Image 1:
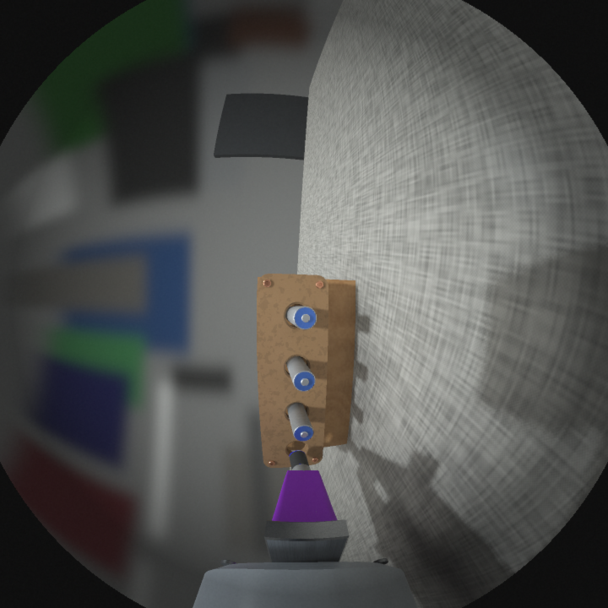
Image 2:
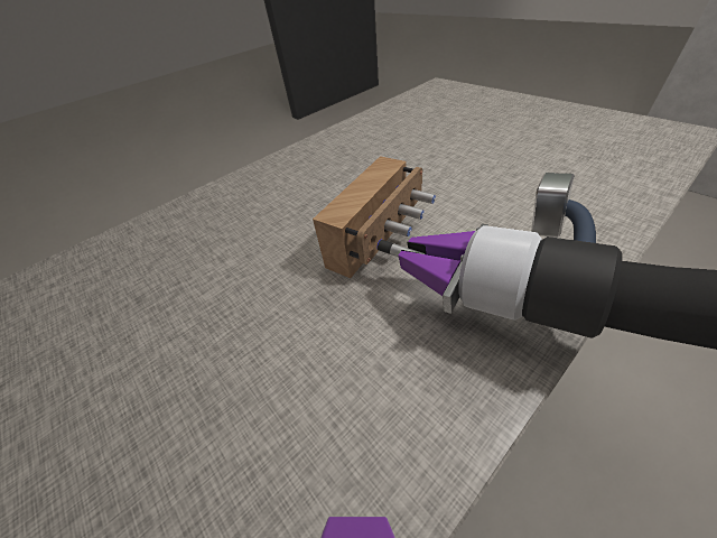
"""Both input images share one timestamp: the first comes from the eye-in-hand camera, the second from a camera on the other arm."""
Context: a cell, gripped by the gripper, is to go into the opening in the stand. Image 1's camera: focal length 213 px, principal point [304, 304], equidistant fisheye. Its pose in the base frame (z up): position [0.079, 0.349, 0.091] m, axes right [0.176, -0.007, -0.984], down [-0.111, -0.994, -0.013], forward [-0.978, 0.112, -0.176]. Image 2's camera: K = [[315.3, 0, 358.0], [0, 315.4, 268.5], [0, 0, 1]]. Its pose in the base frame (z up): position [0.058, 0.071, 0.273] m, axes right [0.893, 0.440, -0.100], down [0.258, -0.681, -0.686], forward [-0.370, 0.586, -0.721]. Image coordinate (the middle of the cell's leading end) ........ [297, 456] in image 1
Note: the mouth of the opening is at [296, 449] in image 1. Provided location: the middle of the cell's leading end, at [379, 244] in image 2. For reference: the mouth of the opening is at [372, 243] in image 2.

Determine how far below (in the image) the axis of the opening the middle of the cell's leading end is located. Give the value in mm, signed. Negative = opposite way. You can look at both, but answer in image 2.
-0.5

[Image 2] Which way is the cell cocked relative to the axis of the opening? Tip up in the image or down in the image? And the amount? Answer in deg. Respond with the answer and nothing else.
0°

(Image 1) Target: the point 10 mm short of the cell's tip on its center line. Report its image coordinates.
[300, 466]

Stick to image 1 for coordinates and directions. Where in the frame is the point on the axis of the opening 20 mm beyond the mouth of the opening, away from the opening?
[302, 468]

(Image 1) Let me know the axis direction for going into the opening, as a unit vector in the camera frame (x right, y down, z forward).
[-0.18, 0.01, 0.98]

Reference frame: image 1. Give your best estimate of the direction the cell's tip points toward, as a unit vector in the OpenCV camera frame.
[-0.17, 0.01, 0.98]

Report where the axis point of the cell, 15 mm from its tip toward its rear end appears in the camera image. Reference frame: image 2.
[393, 249]

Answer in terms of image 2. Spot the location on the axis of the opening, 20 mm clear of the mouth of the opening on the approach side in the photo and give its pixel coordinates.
[391, 249]

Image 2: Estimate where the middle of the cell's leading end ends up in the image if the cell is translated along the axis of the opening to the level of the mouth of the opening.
[372, 242]

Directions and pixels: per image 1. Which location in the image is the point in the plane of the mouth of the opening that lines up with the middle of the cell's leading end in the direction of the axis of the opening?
[295, 449]
